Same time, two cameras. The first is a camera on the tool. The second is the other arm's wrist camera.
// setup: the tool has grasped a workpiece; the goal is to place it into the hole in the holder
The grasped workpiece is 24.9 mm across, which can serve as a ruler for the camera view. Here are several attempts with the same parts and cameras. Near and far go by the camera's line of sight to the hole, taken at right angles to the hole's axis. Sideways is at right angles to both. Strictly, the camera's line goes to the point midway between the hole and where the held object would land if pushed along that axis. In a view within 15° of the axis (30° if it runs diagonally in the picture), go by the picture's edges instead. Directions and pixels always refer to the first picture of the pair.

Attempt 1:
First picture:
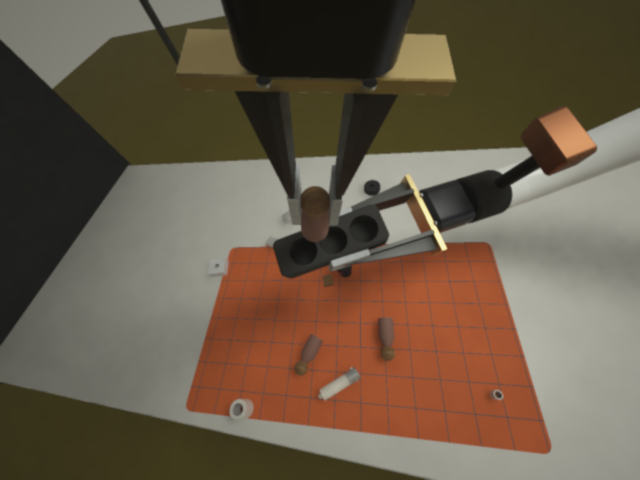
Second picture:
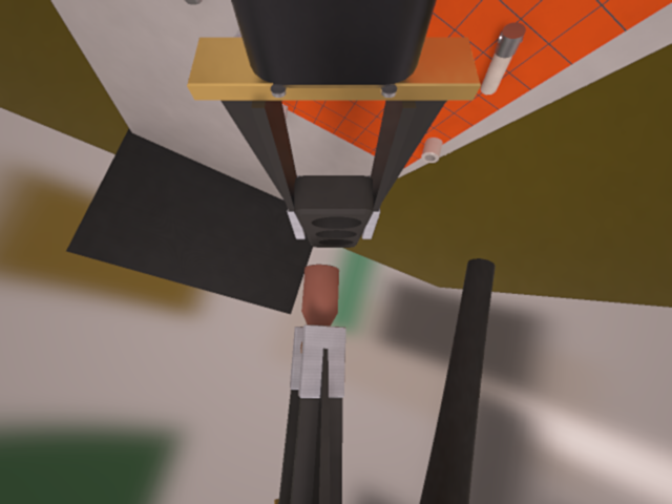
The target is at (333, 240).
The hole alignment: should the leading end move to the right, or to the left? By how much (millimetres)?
Right, 12 mm
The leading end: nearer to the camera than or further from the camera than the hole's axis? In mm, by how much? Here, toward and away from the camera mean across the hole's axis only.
Further, 11 mm
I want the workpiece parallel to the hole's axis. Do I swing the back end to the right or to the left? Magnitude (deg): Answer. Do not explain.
Left, 11 degrees

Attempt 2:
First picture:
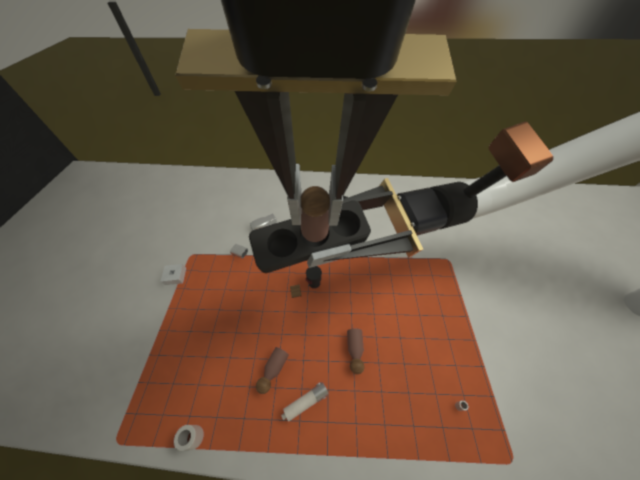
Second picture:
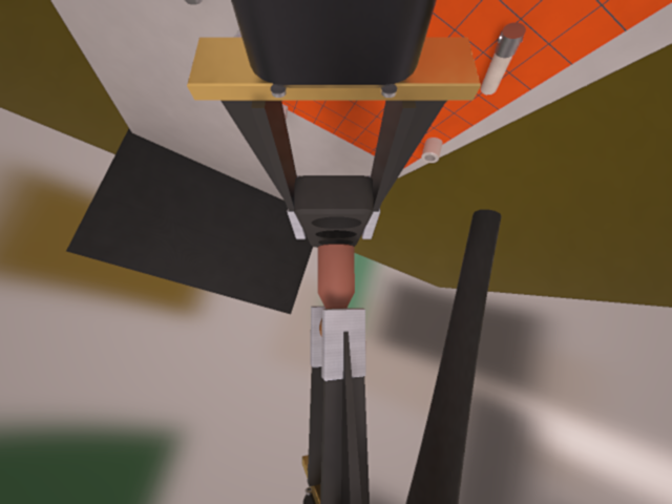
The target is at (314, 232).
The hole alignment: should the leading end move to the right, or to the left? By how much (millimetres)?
0 mm
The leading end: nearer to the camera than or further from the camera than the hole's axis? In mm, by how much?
0 mm
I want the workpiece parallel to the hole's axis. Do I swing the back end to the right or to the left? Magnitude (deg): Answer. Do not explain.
0 degrees

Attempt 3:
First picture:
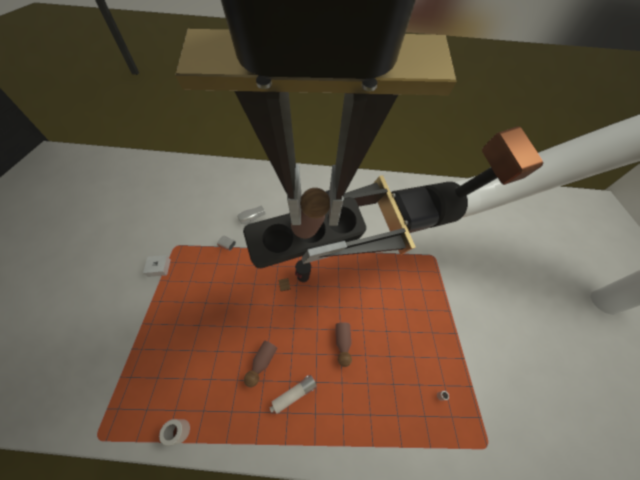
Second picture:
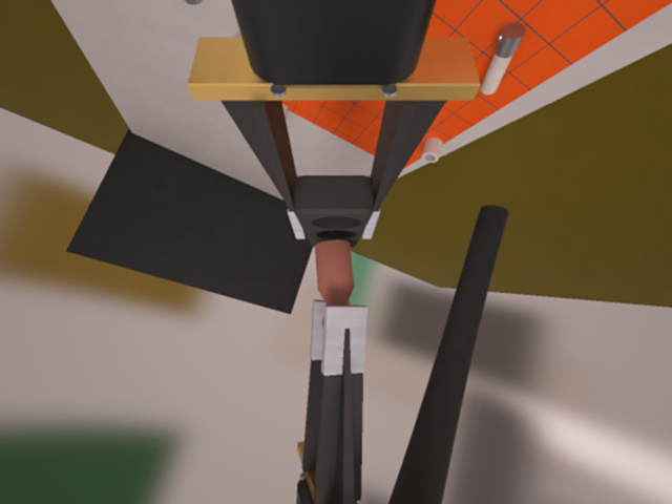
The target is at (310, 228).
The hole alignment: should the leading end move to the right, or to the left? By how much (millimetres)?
Right, 6 mm
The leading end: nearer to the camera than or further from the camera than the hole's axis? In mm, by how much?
0 mm
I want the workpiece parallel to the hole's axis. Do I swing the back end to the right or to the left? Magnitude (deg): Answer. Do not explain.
Left, 7 degrees
